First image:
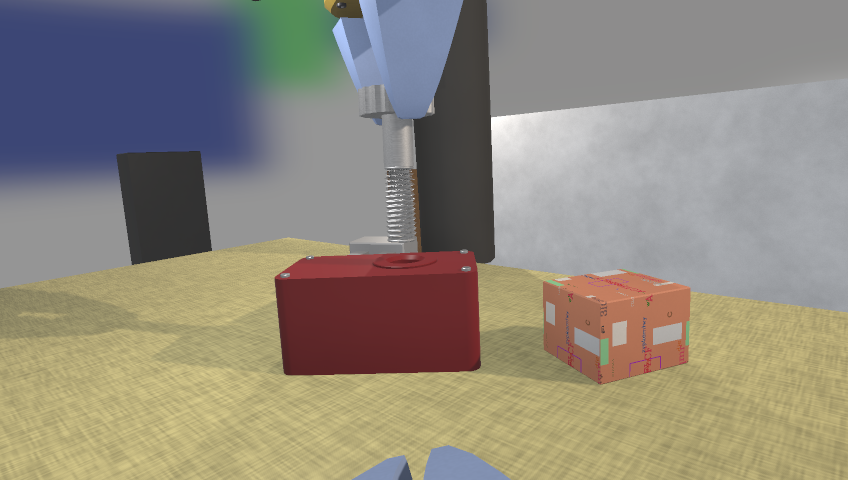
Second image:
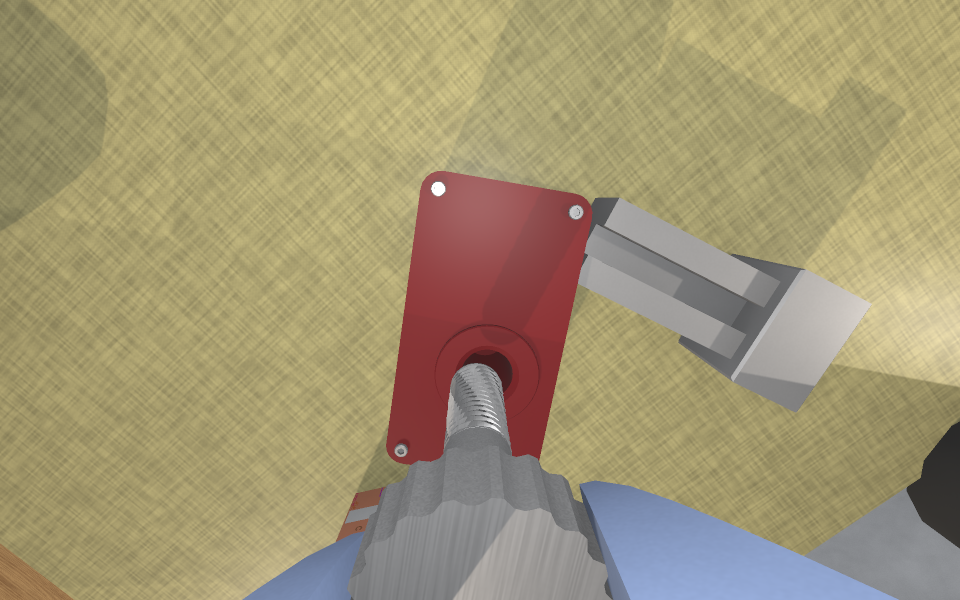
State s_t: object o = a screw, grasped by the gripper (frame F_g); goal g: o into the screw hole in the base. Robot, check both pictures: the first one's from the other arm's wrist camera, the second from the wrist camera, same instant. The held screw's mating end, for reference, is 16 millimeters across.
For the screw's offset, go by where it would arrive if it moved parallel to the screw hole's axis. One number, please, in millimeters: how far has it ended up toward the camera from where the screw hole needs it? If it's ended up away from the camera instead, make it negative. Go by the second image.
+1.4 mm

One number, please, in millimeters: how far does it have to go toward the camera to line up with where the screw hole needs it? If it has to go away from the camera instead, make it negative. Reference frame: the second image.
-1.4 mm

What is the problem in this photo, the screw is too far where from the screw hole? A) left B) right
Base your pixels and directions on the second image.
A

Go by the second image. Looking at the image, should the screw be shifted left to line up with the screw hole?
No

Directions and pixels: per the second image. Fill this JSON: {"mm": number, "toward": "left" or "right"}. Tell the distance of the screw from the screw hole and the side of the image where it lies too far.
{"mm": 3.6, "toward": "left"}
